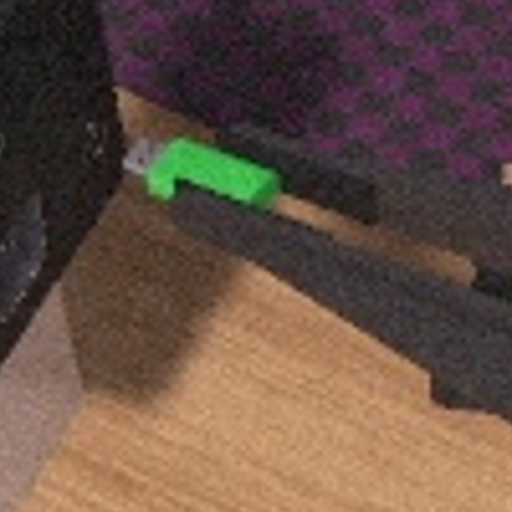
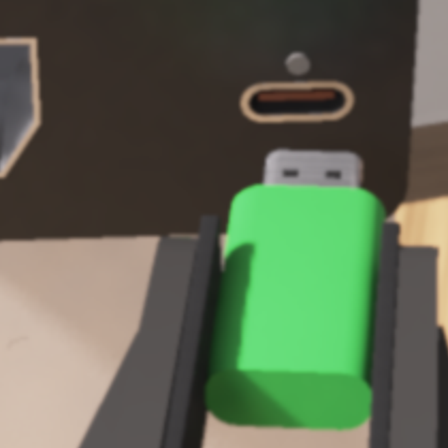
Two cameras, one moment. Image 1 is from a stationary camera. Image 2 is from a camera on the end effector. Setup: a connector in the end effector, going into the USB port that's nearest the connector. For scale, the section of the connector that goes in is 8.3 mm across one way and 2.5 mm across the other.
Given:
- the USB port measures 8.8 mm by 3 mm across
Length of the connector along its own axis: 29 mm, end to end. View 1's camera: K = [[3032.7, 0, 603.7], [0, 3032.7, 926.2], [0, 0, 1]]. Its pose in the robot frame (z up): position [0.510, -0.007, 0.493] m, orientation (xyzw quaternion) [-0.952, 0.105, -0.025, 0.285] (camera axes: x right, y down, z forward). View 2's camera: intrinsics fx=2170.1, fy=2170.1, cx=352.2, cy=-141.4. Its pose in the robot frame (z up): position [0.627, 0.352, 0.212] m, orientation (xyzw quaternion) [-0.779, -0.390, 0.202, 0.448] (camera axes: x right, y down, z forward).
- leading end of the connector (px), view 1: (133, 153)
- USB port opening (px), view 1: (95, 144)
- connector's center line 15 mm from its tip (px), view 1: (199, 177)
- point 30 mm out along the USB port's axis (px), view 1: (239, 181)
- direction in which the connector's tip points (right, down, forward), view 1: [-0.88, -0.38, 0.29]
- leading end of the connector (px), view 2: (314, 161)
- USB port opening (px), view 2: (297, 101)
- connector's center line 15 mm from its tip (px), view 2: (302, 276)
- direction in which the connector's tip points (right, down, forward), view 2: [0.05, -0.50, 0.86]
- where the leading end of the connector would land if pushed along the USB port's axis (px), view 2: (308, 110)
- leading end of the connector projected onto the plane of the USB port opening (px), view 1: (99, 144)

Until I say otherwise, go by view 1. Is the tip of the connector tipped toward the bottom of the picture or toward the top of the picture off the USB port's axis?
up

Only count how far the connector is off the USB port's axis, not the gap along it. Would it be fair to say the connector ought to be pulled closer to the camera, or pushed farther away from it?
pulled

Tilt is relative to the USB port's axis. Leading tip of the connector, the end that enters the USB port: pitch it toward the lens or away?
Toward the lens

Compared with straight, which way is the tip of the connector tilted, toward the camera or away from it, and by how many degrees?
Away from the camera, 6°

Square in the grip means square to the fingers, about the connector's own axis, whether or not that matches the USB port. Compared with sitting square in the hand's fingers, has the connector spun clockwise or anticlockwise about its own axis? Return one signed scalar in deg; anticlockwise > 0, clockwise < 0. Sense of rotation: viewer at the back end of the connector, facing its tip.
0
